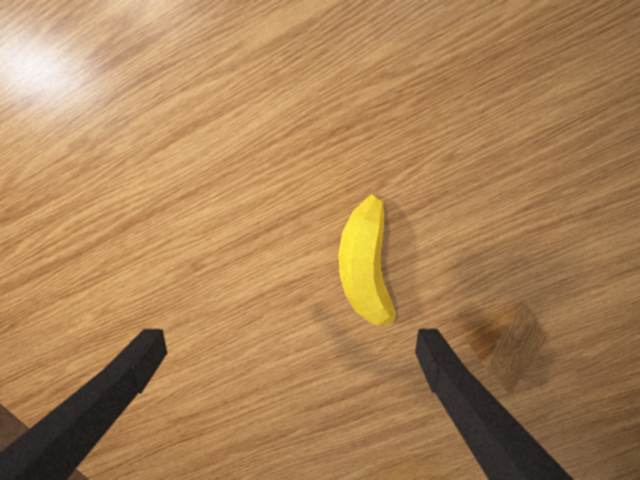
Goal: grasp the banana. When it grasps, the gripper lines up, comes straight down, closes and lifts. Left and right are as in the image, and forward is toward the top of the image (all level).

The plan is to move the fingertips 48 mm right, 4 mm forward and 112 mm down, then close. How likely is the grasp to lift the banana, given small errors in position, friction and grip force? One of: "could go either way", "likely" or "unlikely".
likely

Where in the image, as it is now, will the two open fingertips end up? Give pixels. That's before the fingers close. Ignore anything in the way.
(299, 237) and (436, 237)

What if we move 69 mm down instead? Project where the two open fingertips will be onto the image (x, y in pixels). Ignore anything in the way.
(217, 266) and (382, 267)

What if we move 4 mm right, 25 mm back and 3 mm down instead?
(188, 383) and (418, 383)

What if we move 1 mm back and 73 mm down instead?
(218, 265) and (381, 265)

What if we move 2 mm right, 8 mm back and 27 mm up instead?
(138, 414) and (442, 413)
